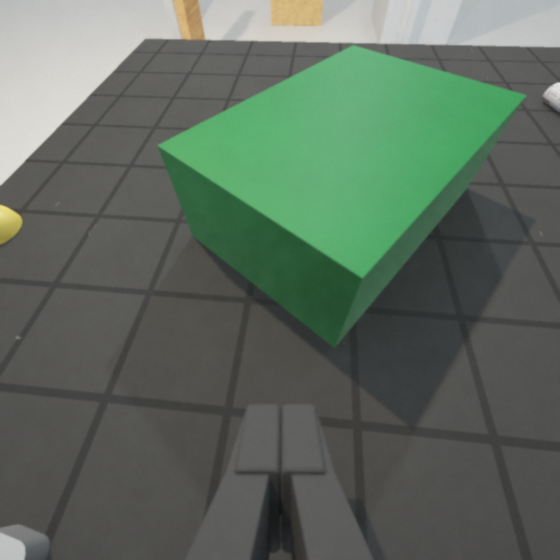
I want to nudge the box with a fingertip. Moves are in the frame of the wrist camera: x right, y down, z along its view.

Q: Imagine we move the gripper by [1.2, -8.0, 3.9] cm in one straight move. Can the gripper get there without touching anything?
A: No
